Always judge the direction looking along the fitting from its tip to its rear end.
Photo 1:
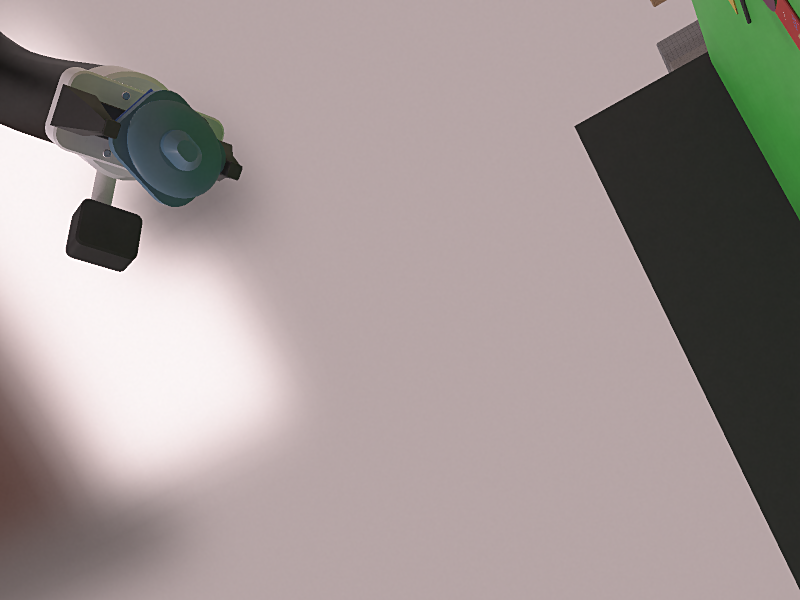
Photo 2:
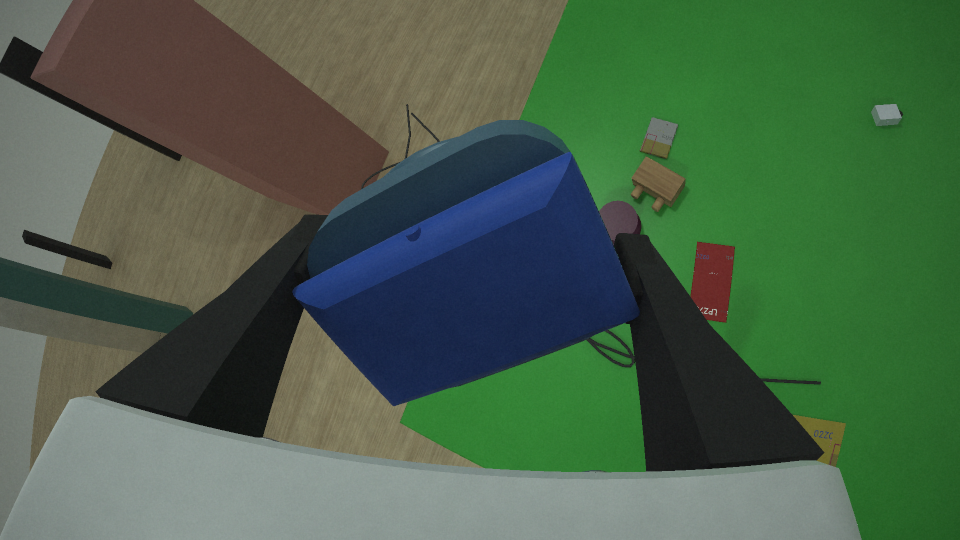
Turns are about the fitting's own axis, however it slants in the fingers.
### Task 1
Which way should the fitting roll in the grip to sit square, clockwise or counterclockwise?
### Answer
counterclockwise
